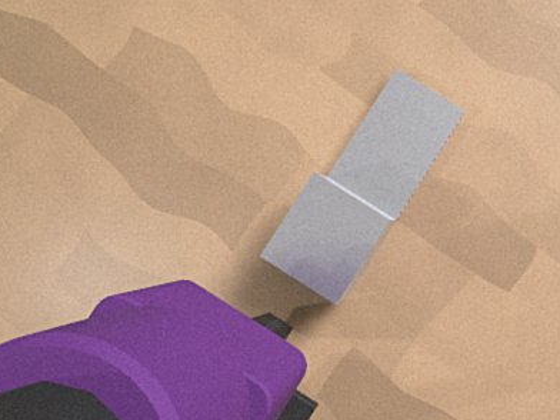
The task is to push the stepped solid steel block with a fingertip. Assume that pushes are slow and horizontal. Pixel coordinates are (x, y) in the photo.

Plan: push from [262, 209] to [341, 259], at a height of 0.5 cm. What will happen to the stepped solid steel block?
It slides, and turns counterclockwise by about 30° (seen from above).
